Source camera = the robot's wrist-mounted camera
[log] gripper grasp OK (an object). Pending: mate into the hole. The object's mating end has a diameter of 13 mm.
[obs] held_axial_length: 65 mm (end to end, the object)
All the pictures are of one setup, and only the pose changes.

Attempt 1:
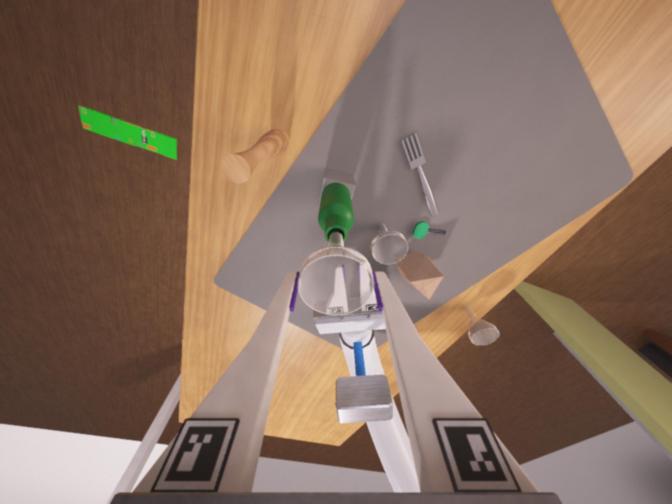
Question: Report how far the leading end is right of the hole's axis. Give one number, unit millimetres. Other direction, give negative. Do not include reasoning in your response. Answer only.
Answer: 0.0
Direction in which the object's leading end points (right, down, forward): [0.00, -0.50, 0.87]
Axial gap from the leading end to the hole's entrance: 0.4 mm

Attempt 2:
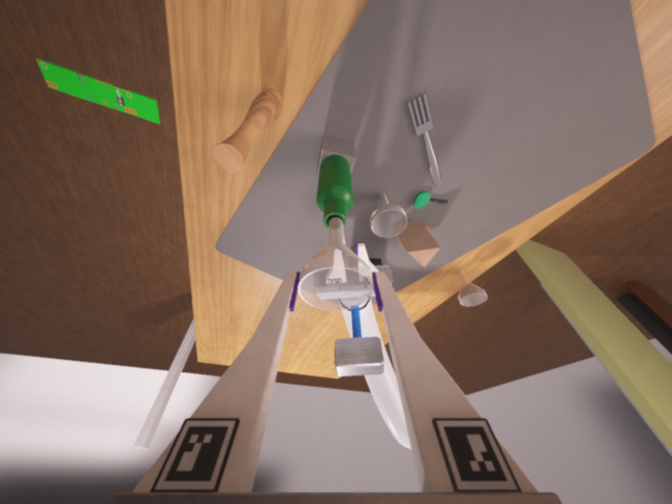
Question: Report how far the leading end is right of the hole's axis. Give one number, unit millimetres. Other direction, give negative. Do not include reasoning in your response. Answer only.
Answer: 1.0
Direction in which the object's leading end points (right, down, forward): [0.00, -0.72, 0.70]
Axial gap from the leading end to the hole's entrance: 6.4 mm

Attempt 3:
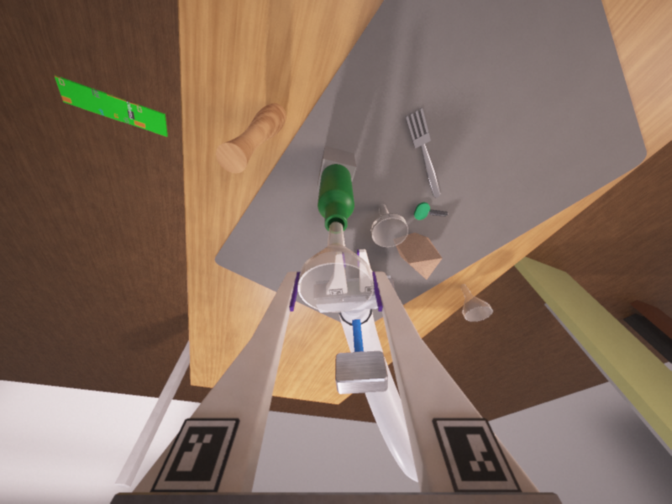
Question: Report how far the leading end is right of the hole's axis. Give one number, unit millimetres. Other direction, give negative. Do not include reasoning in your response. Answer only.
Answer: 0.0
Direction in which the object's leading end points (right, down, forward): [0.00, -0.65, 0.76]
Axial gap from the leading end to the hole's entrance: 4.0 mm

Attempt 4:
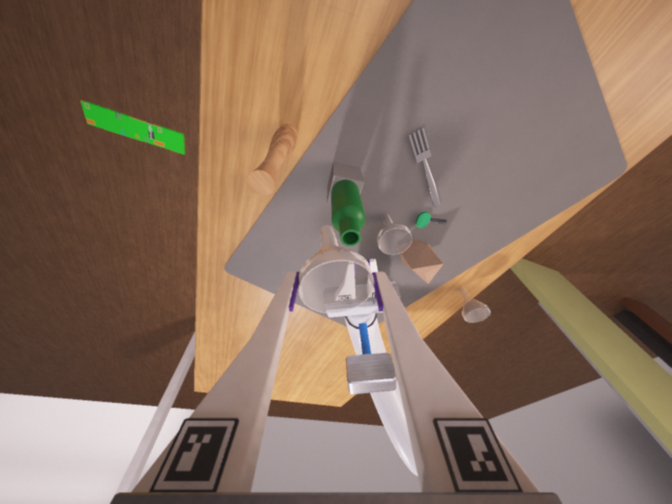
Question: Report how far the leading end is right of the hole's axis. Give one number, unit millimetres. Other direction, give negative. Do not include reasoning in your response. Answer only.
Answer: -19.9
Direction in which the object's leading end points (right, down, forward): [-0.13, -0.60, 0.79]
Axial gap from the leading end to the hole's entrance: 11.7 mm

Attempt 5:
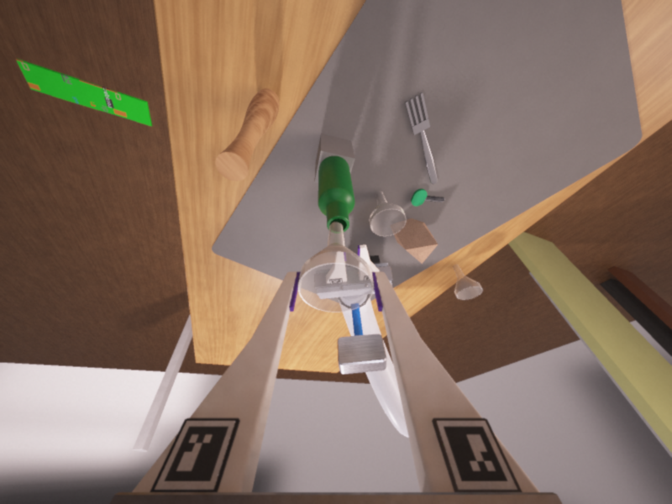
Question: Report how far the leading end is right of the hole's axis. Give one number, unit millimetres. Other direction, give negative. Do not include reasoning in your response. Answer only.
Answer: -1.9
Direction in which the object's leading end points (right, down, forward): [0.00, -0.65, 0.76]
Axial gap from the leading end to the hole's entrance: 5.0 mm

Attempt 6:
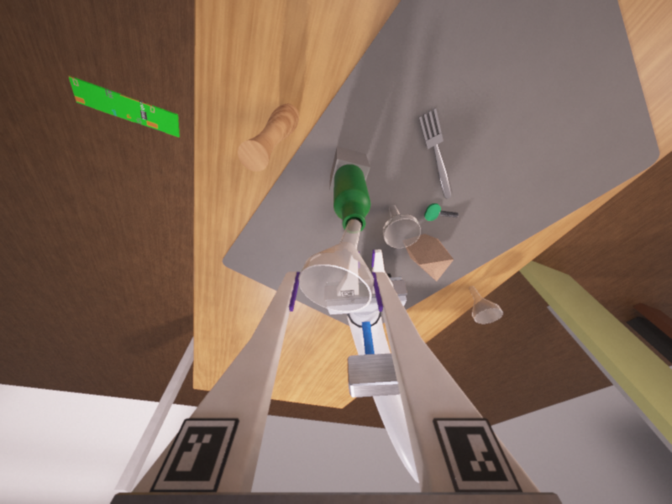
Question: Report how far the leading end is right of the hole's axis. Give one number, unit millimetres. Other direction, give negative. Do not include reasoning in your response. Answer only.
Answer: 0.2
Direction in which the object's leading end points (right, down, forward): [0.24, -0.68, 0.69]
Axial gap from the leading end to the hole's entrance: 4.1 mm

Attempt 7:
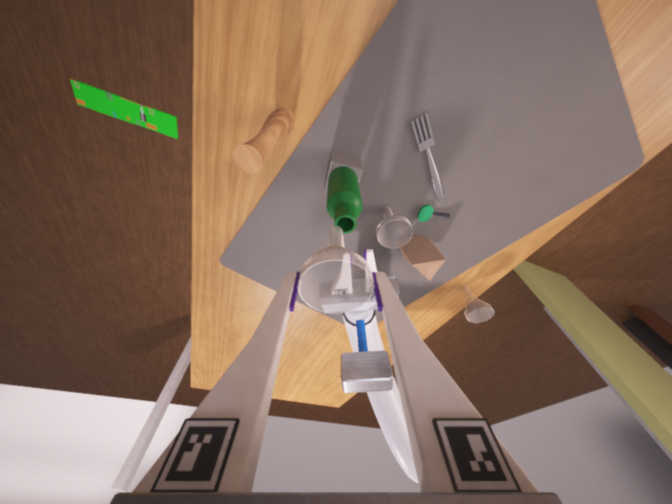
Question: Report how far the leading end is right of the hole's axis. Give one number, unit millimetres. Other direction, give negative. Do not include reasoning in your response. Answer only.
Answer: -8.1
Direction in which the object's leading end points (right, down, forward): [0.00, -0.60, 0.80]
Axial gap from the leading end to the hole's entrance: 8.5 mm

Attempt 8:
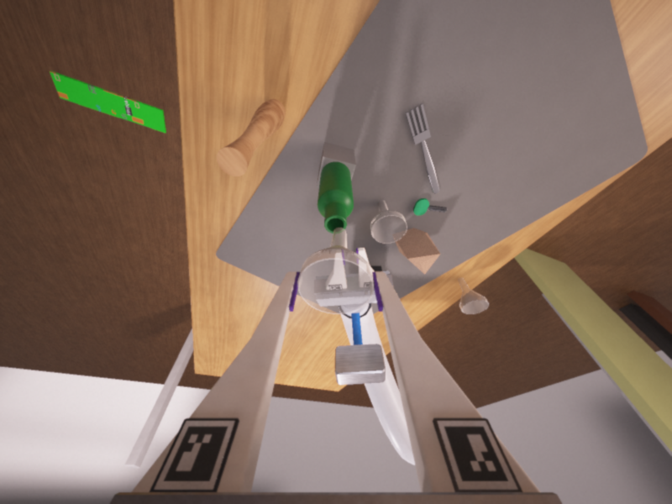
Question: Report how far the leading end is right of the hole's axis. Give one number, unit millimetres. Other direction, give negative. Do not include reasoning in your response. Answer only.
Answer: 3.6
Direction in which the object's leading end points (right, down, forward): [0.05, -0.57, 0.82]
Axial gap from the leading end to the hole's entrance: 7.2 mm
